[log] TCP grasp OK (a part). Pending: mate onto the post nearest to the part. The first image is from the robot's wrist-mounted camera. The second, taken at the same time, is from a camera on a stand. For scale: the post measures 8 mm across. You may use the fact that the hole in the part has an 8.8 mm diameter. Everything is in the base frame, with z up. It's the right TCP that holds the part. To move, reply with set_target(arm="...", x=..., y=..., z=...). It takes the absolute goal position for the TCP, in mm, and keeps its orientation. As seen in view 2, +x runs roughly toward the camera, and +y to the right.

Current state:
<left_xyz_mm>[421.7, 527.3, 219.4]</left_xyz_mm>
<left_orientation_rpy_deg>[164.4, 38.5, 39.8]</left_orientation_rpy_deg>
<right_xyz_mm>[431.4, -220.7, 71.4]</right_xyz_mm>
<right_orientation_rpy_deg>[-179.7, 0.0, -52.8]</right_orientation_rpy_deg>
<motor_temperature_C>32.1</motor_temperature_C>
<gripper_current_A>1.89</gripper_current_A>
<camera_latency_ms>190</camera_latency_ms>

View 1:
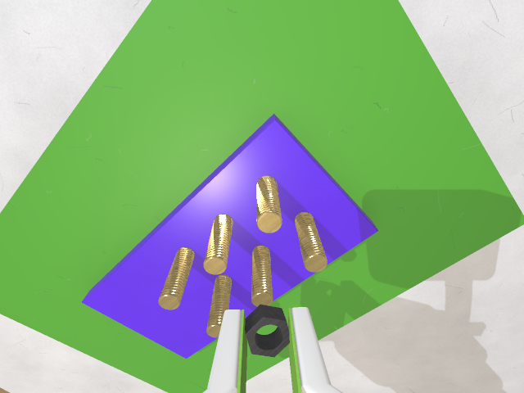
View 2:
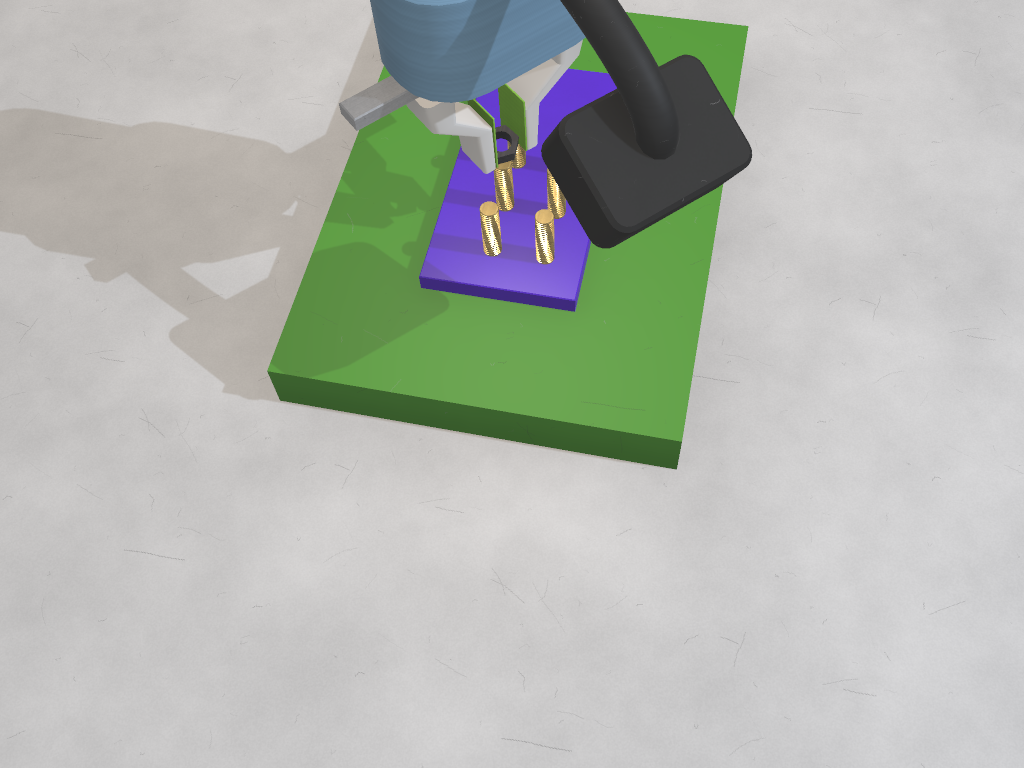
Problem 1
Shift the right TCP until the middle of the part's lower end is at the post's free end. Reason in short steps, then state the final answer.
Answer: Now at [431.4, -220.7, 71.4]
Move by [-1.6, 0.0, -10.2]
x: 431.4 - 1.6 = 429.8
y: -220.7 + 0.0 = -220.7
z: 71.4 - 10.2 = 61.2
Final answer: set_target(arm="right", x=429.8, y=-220.7, z=61.2)
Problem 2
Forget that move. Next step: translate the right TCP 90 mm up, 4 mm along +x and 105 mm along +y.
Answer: set_target(arm="right", x=435.4, y=-115.7, z=161.4)
